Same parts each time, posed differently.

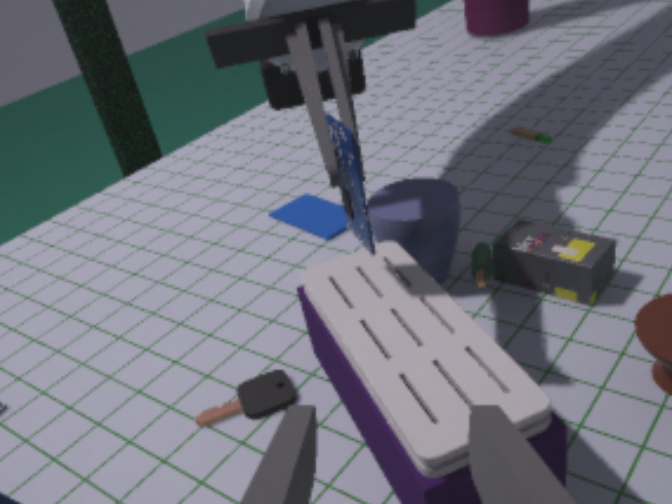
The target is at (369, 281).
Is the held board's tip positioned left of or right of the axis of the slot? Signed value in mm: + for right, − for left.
0
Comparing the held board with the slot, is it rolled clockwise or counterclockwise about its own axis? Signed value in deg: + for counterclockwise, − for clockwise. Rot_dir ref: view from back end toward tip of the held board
0

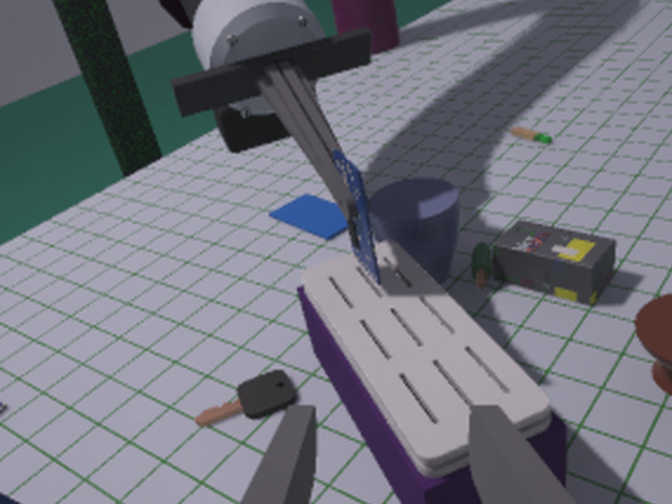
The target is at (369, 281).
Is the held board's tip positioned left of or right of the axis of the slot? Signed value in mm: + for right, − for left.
0
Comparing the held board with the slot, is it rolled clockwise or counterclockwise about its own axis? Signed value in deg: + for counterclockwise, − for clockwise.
0

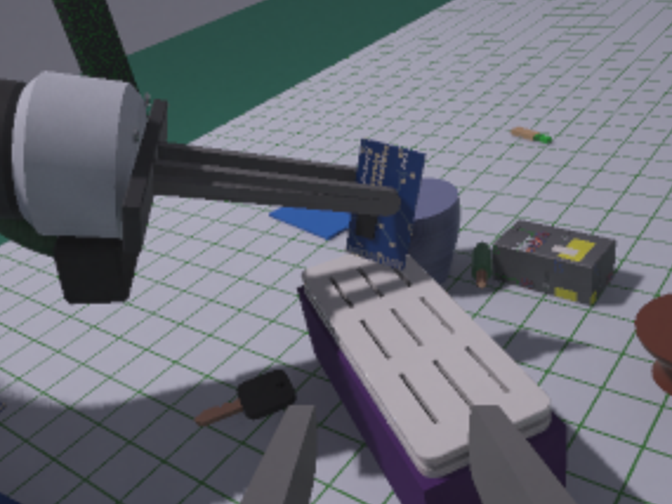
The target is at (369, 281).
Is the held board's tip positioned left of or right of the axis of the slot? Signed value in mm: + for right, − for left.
4
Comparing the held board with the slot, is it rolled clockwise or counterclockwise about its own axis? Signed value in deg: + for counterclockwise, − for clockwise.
44

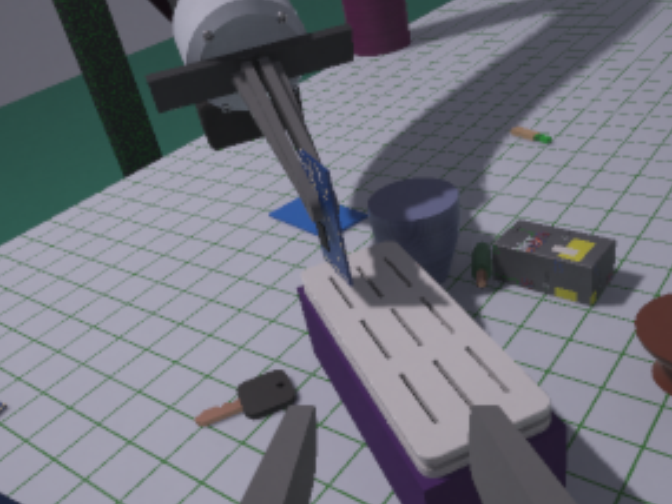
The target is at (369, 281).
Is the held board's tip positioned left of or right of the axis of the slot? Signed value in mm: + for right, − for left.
-12
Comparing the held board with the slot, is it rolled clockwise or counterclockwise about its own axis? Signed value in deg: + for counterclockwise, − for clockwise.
4

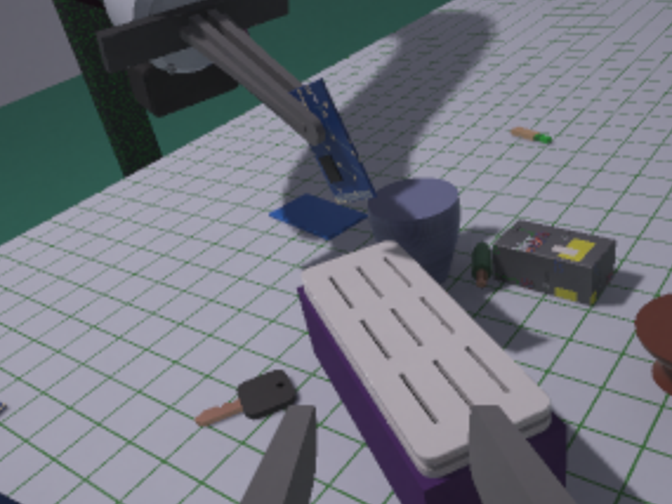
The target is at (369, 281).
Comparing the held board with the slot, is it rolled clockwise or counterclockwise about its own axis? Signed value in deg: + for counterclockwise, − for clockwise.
22

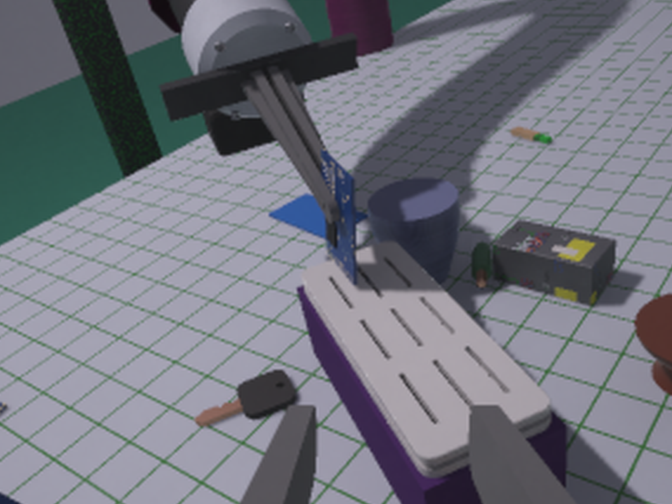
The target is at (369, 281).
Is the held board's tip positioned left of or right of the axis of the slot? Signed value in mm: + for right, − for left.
-11
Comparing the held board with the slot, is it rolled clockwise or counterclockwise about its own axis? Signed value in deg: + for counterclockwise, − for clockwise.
4

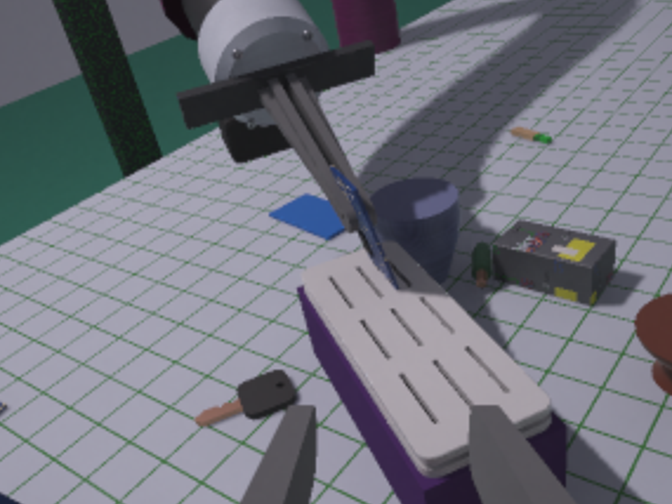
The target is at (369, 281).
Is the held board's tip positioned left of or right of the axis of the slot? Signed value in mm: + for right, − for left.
7
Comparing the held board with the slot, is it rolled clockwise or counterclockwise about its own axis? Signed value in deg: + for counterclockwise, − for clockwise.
0

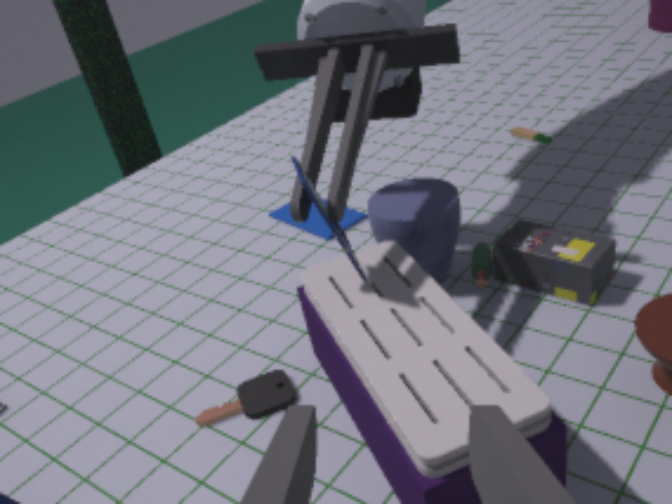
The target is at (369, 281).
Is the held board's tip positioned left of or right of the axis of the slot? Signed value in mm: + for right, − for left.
-3
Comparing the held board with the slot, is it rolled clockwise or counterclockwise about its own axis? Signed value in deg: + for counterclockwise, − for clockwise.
-9
